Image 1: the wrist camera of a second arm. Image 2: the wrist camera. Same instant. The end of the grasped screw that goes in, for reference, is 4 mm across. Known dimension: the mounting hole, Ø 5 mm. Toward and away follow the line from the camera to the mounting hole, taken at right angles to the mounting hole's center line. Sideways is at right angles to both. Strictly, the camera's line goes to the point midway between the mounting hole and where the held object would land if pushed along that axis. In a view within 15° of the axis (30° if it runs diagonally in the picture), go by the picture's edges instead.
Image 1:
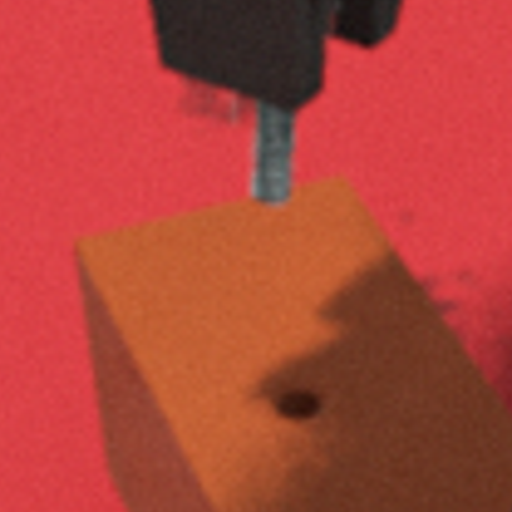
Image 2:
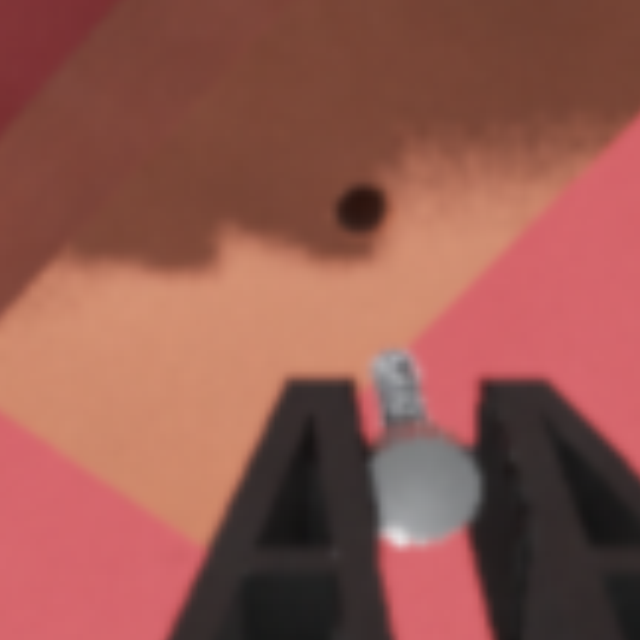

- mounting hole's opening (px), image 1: [299, 401]
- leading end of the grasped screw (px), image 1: [271, 195]
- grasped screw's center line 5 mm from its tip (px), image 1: [273, 150]
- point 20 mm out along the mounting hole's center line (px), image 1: [287, 241]
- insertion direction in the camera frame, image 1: [-0.01, 0.72, 0.69]
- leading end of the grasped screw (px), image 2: [393, 368]
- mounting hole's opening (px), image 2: [362, 212]
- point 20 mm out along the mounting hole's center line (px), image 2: [406, 320]
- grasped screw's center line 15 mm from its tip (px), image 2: [411, 453]
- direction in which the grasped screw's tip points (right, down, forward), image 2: [0.00, -0.49, 0.87]
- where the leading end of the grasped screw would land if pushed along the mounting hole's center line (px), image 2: [343, 238]
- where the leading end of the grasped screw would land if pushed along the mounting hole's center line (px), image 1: [285, 385]
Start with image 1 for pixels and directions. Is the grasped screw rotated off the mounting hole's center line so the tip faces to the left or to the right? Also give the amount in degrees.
7 deg left
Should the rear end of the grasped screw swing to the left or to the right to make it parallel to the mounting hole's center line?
left
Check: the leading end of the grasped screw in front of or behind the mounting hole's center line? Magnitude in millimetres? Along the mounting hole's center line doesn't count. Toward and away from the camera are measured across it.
2.7 mm behind
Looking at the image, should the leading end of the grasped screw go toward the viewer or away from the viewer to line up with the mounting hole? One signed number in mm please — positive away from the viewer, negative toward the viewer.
-2.7
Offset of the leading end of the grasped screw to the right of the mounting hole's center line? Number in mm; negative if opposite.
-1.3
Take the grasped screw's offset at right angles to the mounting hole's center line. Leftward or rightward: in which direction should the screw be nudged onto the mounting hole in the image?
Rightward
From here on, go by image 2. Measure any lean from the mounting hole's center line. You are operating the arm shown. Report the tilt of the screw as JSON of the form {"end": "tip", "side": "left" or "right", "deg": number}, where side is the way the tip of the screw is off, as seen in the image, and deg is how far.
{"end": "tip", "side": "right", "deg": 4}
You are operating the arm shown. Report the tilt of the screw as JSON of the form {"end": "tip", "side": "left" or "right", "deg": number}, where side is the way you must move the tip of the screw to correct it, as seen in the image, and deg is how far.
{"end": "tip", "side": "left", "deg": 4}
